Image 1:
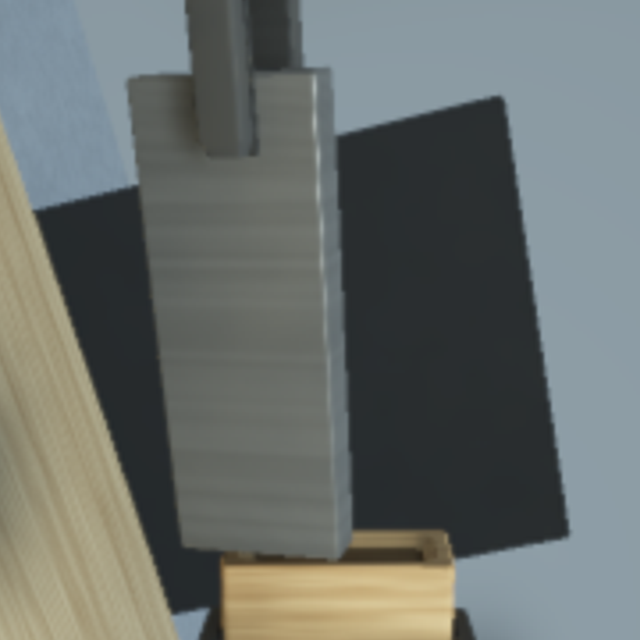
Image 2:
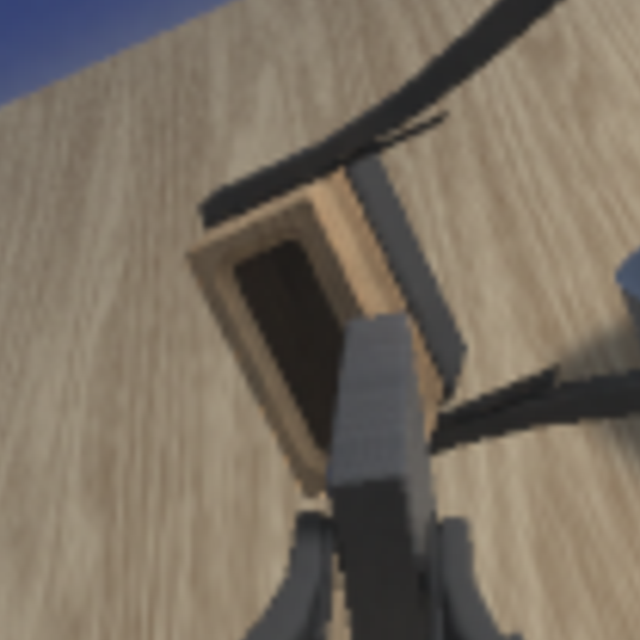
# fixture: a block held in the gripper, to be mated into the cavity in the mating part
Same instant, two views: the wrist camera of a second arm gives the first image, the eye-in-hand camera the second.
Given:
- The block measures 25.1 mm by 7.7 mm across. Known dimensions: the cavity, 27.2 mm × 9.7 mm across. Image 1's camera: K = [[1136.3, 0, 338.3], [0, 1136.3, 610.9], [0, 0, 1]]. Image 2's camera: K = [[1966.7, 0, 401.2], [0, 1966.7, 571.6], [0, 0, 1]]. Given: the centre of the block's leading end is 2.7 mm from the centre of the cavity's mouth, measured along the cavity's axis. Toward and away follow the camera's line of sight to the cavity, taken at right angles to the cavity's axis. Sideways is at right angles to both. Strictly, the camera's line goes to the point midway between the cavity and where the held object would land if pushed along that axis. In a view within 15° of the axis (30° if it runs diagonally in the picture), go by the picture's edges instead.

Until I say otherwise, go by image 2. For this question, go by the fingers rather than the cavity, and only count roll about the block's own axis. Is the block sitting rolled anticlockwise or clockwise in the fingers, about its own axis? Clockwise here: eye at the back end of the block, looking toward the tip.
Anticlockwise
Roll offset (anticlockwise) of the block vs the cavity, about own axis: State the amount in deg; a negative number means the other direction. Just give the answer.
-17
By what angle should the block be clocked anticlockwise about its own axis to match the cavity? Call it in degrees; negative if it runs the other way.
17
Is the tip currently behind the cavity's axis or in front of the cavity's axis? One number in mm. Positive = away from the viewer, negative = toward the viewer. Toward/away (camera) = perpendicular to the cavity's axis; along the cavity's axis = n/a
1.3
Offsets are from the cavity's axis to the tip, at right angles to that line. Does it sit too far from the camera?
Yes.
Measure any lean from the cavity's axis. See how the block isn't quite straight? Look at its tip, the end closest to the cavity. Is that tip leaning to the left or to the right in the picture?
Left
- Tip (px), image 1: (267, 544)
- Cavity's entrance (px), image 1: (338, 546)
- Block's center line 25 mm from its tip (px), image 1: (253, 382)
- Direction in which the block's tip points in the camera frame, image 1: [0.05, 0.89, 0.46]
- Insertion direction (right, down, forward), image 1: [-0.01, 0.92, 0.39]
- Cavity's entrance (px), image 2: (307, 352)
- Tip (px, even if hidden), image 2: (391, 411)
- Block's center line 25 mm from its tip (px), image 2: (389, 473)
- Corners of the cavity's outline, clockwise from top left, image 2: (225, 269), (295, 237), (388, 433), (319, 462)
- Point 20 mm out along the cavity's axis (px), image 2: (283, 392)
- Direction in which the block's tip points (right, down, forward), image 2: [0.00, -0.35, 0.94]
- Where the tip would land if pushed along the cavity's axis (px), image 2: (394, 406)
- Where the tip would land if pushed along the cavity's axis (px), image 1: (267, 561)
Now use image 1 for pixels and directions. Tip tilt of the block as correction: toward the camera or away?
As correction, the tip should be tilted 4° toward the camera.
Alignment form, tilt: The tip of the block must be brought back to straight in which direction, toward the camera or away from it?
The tip must be brought back 4° toward the camera.
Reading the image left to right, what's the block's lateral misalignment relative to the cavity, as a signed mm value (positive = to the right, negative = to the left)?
-10.9 mm
